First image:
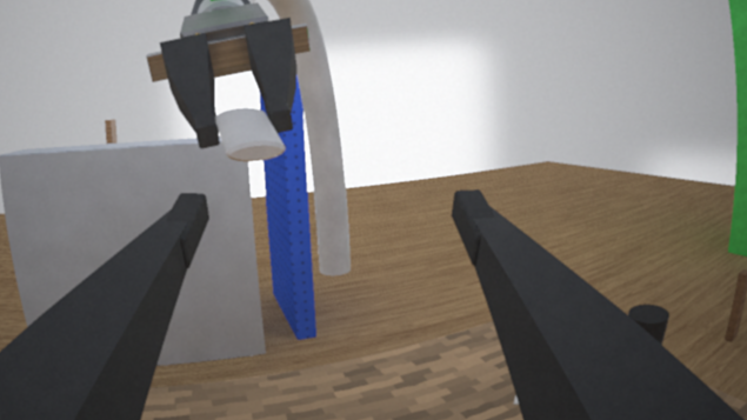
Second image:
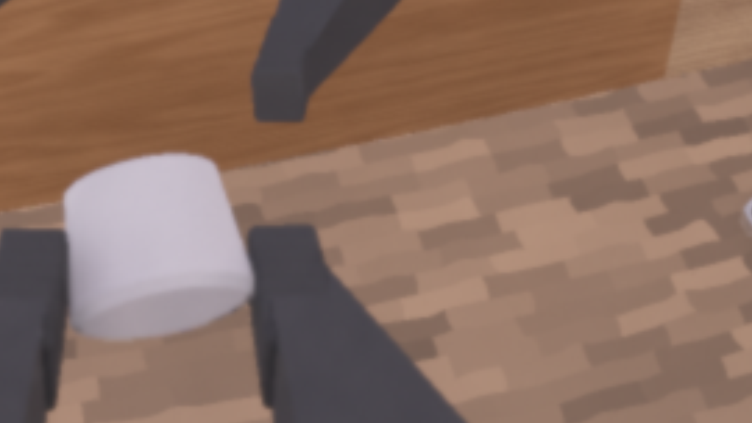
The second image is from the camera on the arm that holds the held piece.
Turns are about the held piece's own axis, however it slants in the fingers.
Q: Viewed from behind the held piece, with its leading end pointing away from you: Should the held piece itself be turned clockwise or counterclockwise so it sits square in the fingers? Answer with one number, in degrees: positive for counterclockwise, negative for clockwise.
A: -10
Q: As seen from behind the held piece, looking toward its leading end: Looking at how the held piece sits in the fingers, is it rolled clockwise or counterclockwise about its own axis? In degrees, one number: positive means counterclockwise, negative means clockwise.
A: 10
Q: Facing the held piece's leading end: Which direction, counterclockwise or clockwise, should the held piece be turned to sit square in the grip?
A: counterclockwise
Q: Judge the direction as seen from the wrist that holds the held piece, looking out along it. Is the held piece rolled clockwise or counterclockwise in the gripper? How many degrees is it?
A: counterclockwise, 10°
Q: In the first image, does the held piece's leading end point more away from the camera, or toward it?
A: toward
